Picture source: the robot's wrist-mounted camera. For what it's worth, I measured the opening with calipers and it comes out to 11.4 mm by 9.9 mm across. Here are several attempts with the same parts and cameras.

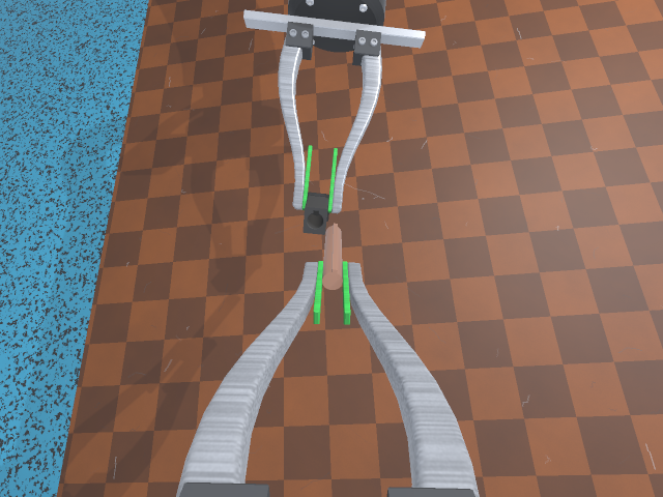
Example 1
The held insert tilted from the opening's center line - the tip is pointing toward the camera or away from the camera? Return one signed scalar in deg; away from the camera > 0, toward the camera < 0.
-1
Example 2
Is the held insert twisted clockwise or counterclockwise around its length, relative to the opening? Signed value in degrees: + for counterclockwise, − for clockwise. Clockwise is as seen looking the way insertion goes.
-5
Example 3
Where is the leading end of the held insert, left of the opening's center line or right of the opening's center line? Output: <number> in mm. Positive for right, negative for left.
11.8

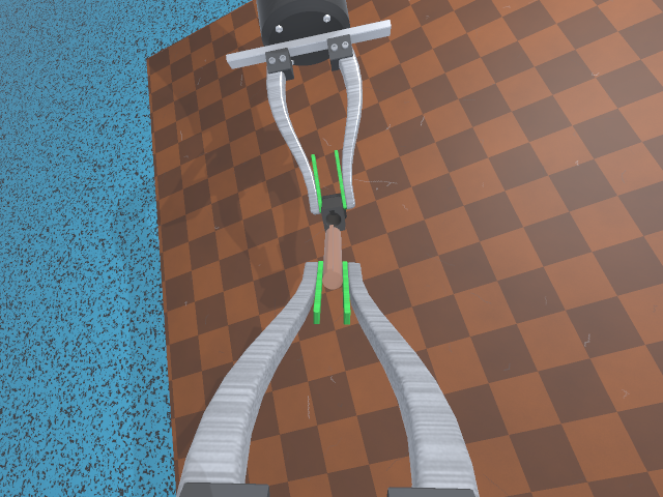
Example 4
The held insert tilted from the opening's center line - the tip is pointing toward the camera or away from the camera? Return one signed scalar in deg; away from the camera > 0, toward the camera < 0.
0
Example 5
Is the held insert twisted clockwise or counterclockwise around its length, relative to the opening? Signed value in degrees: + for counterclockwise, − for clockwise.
0
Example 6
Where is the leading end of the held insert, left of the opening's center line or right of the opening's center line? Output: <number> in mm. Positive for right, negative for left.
0.0
